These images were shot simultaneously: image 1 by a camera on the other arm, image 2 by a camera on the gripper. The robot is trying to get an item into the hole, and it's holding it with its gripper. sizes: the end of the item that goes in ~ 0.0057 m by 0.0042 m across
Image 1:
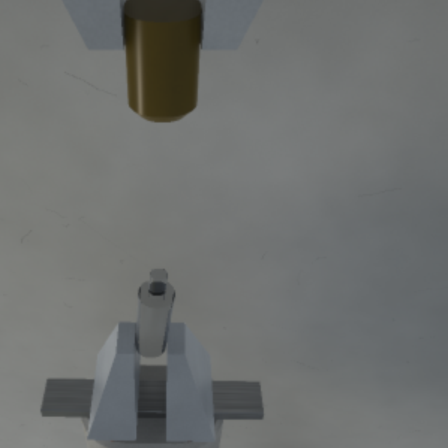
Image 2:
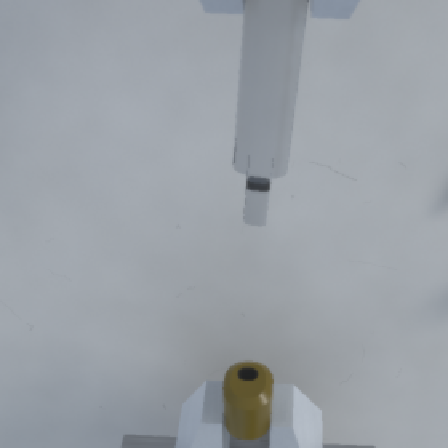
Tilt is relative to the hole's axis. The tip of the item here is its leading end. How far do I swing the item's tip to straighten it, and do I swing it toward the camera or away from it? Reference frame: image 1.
16.0°, away from the camera

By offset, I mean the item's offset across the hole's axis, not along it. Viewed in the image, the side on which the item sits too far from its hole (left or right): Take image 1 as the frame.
Left

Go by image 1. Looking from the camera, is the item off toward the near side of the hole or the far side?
Far side

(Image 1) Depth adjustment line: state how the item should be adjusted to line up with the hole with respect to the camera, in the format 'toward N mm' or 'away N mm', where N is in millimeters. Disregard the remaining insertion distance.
toward 4.3 mm

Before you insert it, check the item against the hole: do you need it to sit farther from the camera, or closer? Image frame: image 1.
Closer

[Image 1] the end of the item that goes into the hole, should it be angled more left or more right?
left

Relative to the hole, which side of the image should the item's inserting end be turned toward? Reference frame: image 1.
Left
